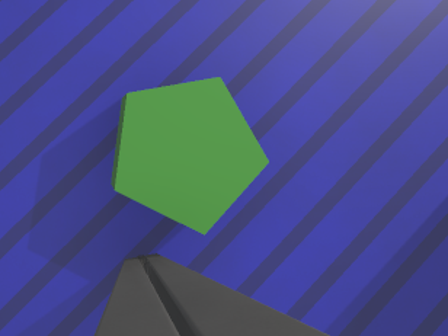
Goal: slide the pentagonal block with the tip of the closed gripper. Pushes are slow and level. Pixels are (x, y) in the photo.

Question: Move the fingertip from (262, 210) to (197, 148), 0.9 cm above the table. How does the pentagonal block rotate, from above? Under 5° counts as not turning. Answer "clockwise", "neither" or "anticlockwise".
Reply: anticlockwise
